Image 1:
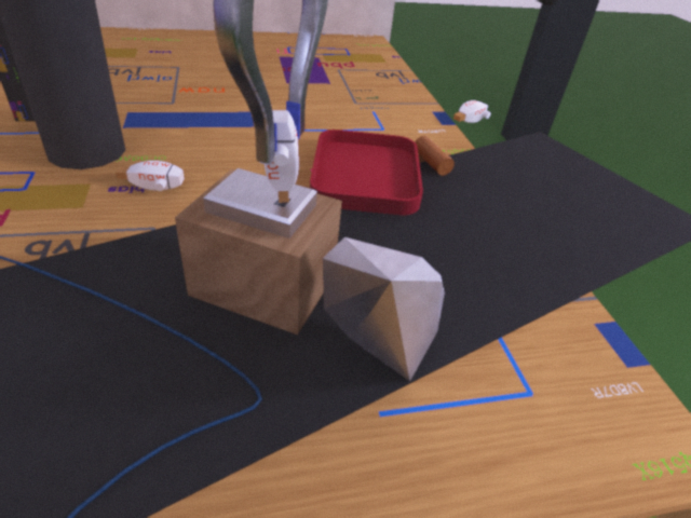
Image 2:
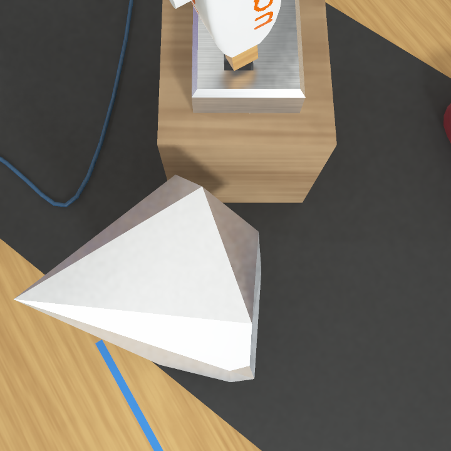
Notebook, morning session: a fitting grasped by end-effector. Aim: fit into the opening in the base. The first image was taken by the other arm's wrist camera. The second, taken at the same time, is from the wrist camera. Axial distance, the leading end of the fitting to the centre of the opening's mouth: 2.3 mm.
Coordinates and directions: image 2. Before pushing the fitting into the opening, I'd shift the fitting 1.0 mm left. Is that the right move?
Not yet. Tilt the fitting's top 8 degrees right, pivoting on its tip. Roll it 27 degrees clockwise, as seen from its top. Then make that move, and push it straight in.

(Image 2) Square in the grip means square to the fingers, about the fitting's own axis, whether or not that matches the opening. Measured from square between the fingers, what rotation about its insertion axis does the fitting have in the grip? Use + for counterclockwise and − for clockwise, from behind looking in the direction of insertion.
27°

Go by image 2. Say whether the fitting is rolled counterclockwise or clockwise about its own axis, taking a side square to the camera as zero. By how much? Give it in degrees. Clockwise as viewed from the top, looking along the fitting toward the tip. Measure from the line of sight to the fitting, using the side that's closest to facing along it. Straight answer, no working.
22 degrees counterclockwise

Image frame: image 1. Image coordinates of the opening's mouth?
[282, 201]

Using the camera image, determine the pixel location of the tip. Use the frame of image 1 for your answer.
[283, 197]

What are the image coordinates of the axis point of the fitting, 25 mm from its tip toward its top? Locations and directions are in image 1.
[281, 161]

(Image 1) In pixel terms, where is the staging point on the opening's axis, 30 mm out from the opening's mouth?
[282, 154]

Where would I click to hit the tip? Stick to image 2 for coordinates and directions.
[241, 58]

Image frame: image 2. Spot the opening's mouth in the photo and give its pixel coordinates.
[238, 61]

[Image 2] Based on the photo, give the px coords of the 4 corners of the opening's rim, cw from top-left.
[224, 52], [252, 53], [253, 70], [224, 70]

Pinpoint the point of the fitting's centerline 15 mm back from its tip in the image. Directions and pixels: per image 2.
[238, 27]

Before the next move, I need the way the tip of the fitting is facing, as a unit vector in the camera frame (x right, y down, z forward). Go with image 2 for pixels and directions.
[0.12, 0.25, 0.96]

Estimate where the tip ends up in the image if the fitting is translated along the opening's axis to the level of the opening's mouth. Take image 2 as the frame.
[241, 62]

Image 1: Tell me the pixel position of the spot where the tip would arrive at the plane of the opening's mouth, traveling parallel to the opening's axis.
[283, 200]
